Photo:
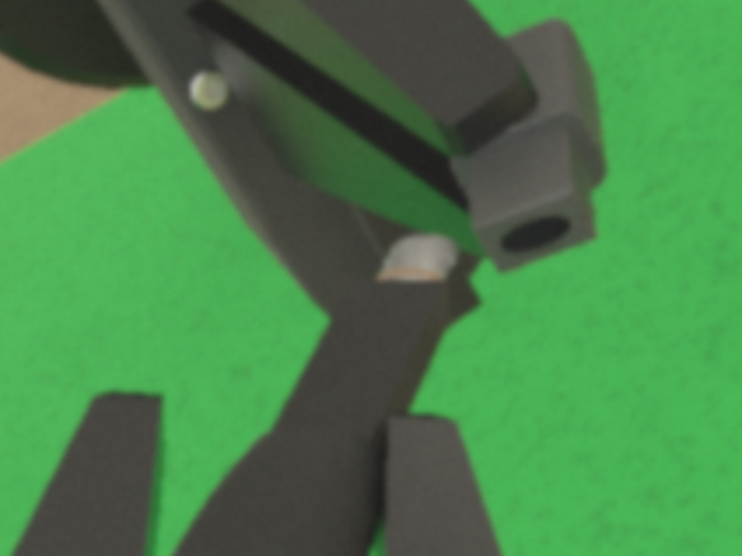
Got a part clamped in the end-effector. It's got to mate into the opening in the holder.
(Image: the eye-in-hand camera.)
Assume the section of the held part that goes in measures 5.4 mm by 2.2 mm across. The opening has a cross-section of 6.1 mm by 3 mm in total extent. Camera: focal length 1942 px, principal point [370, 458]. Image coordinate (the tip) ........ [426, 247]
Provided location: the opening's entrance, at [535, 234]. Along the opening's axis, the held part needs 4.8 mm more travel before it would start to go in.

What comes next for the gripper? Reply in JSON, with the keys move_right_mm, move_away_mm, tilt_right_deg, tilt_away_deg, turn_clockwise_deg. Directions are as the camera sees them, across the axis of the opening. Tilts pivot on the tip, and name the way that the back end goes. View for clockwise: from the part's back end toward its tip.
{"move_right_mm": 8.7, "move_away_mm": 2.9, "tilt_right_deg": 14, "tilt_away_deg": 9, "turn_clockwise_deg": -16}
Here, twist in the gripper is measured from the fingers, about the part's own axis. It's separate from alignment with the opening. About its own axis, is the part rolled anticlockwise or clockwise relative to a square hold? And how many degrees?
14° anticlockwise
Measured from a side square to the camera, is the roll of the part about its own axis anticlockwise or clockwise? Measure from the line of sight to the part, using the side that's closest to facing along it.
anticlockwise
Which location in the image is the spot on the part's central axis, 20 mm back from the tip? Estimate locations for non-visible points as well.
[360, 382]
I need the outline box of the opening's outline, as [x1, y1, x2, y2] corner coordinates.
[500, 215, 570, 253]
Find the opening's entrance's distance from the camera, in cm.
16.0 cm
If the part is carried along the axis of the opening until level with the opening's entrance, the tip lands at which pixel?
[426, 211]
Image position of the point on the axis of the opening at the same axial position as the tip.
[538, 270]
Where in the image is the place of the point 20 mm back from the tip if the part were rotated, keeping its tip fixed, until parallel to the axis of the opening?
[429, 417]
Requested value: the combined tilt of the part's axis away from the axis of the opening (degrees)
16
